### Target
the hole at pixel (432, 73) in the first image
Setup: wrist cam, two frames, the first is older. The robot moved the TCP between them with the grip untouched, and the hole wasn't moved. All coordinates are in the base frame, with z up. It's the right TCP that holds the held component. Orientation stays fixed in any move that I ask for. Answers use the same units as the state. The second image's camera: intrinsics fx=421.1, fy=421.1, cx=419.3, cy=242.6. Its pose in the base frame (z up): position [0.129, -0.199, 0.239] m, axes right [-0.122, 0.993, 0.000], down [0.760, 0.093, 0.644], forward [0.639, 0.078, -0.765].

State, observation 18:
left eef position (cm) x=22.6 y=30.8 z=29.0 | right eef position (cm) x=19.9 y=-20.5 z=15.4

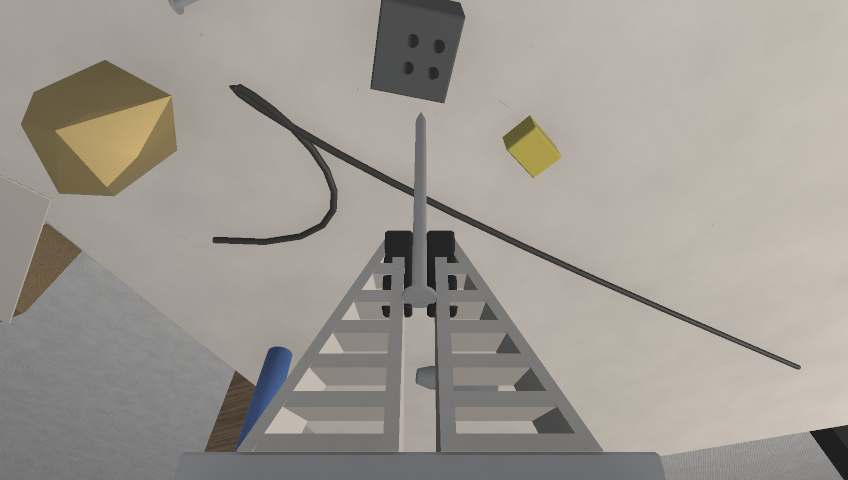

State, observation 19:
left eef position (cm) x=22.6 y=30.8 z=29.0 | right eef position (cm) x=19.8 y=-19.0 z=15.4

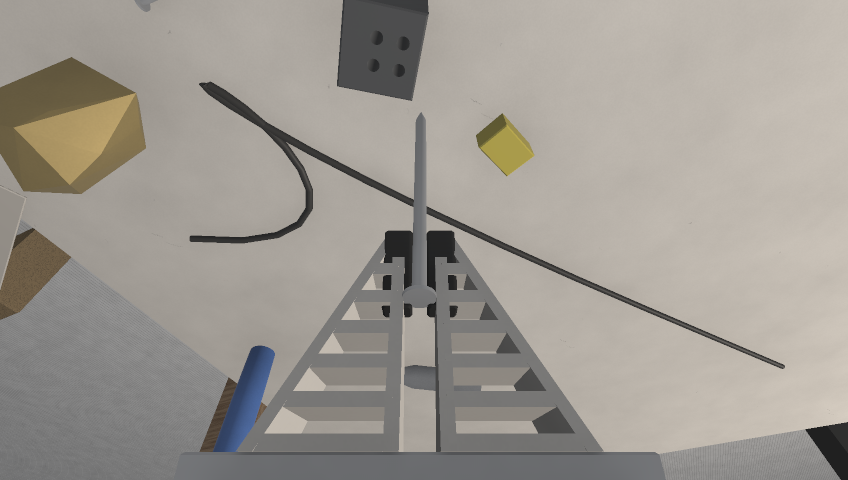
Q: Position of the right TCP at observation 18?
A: x=19.9 y=-20.5 z=15.4
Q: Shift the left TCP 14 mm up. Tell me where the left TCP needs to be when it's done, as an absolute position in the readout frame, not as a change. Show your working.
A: Now at x=22.6 y=30.8 z=29.0
Move by x=0.0 y=0.0 z=1.4
x: 22.6 + 0.0 = 22.6
y: 30.8 + 0.0 = 30.8
z: 29.0 + 1.4 = 30.4
=> x=22.6 y=30.8 z=30.4
